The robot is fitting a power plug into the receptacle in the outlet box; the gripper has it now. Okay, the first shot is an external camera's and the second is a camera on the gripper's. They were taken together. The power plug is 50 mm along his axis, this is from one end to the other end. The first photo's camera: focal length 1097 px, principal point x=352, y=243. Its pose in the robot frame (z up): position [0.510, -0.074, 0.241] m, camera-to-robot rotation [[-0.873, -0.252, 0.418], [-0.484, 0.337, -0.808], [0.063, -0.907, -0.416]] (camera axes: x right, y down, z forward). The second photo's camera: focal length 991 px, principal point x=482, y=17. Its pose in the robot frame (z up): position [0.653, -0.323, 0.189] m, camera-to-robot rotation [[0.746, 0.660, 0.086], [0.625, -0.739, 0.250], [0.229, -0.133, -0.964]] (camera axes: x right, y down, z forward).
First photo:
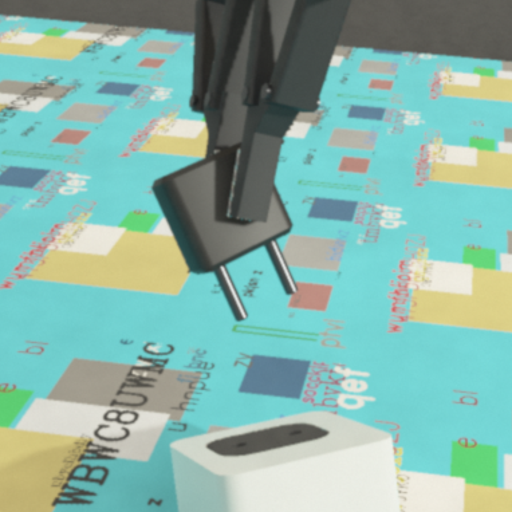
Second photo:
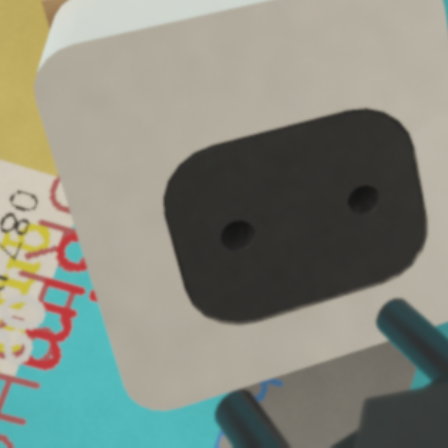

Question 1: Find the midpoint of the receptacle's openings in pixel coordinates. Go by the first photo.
x=267, y=438
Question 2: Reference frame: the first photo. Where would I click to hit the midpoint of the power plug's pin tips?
x=268, y=306
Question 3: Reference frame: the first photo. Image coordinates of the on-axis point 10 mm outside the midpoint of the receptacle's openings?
x=263, y=408
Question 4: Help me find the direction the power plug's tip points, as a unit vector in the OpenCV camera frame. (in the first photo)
[0.40, 0.91, 0.13]
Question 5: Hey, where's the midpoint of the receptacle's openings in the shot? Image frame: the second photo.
x=302, y=217
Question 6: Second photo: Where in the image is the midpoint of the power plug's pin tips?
x=315, y=358
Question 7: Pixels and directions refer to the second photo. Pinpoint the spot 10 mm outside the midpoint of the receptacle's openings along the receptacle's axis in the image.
x=312, y=249
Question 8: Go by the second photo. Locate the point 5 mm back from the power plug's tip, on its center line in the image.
x=337, y=382
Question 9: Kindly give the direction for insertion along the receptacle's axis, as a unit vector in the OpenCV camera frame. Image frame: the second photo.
[-0.31, -0.26, 0.91]
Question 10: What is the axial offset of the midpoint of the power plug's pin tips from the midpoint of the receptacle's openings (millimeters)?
43.0
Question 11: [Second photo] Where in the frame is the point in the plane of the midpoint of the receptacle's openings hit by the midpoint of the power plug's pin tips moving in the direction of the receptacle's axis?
x=269, y=188
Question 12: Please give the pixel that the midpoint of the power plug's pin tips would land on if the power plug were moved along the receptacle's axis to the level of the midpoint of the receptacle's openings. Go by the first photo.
x=284, y=439
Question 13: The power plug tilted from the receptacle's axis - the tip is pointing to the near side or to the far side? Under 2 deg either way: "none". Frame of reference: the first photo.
Far side
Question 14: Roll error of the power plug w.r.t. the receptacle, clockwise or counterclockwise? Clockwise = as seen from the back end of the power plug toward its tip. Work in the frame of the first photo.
Counterclockwise
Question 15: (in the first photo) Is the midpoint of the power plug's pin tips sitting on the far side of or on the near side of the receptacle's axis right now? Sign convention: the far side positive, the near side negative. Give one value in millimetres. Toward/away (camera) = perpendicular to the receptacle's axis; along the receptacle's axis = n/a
-4.5
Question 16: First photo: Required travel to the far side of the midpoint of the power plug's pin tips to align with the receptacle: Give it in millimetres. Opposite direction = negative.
+4.5
